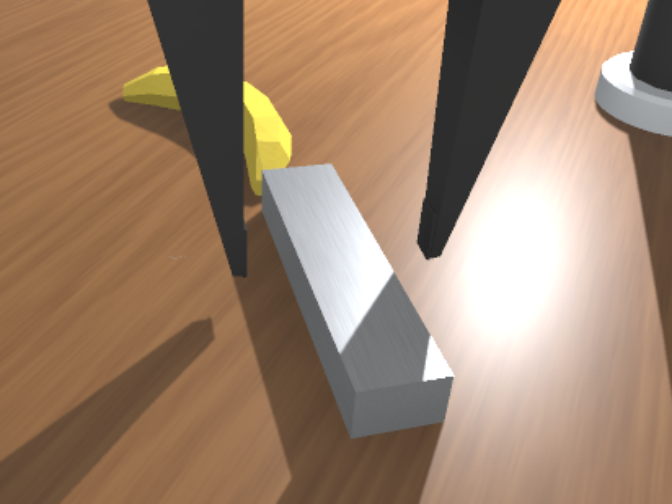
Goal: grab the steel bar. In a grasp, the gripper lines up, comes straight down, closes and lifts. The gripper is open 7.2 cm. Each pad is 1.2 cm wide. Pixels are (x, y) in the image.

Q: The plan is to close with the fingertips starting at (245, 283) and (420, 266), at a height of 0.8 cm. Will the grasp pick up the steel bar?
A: Yes
